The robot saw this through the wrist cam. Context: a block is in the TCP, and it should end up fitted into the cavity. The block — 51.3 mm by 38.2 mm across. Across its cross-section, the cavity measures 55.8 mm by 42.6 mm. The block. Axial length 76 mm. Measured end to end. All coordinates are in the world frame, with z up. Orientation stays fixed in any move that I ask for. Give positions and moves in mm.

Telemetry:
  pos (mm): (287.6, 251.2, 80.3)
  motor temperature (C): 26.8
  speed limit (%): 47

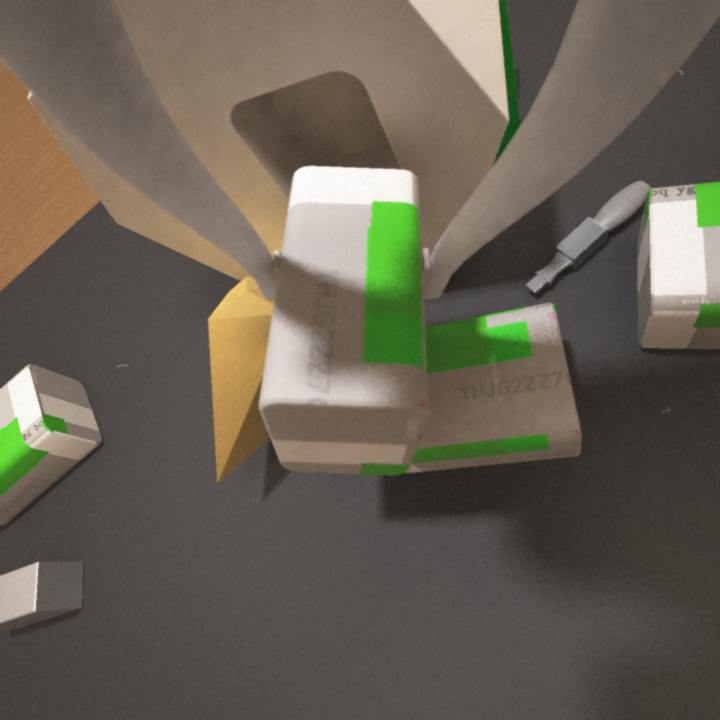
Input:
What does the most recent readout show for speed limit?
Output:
47%

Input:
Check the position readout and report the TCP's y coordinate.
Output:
251.2 mm
